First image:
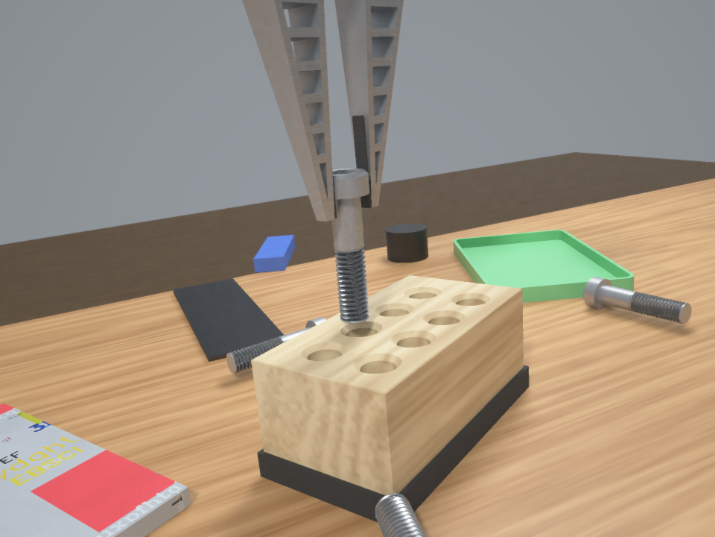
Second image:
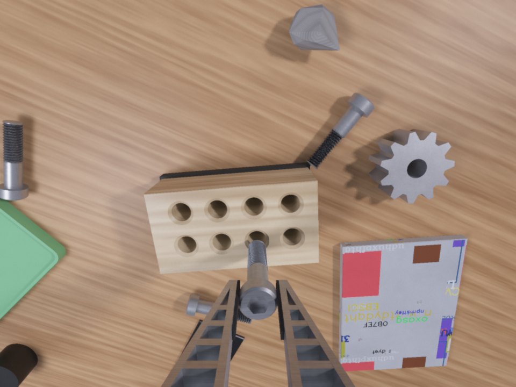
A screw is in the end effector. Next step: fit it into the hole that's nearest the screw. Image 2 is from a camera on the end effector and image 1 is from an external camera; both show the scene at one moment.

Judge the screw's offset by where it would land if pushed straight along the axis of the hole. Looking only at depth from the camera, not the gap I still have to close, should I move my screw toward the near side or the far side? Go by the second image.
Toward the near side.
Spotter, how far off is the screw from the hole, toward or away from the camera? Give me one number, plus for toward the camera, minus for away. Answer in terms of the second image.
-3.0 mm
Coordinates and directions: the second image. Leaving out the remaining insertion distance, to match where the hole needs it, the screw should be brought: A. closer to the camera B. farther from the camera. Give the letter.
A
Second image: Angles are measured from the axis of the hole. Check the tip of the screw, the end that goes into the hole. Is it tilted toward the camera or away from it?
Away from it
